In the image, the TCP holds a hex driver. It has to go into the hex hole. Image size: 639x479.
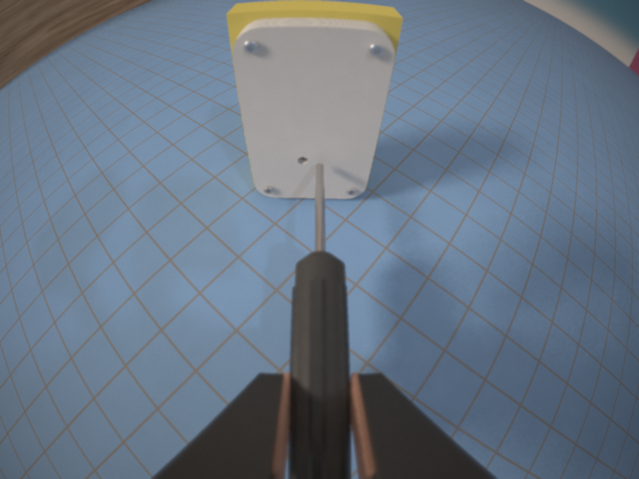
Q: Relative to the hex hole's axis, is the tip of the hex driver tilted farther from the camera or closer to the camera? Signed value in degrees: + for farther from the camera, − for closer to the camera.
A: 0

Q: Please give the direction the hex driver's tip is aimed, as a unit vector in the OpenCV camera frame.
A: [0.00, -0.85, 0.52]

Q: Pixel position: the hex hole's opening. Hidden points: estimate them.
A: (302, 160)

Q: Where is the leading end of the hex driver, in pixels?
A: (319, 165)

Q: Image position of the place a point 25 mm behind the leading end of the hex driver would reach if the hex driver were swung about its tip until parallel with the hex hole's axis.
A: (320, 225)

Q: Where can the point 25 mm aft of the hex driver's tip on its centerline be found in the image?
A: (320, 225)

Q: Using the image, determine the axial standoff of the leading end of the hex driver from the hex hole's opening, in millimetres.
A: 2.4

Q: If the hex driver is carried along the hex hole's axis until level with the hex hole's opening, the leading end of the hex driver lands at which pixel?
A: (319, 161)

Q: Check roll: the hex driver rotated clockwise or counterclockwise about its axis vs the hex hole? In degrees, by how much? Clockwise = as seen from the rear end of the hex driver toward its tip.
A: Can't tell exactly from this view: somewhere between 16° clockwise and 21° counterclockwise. A closer look or another angle would help.
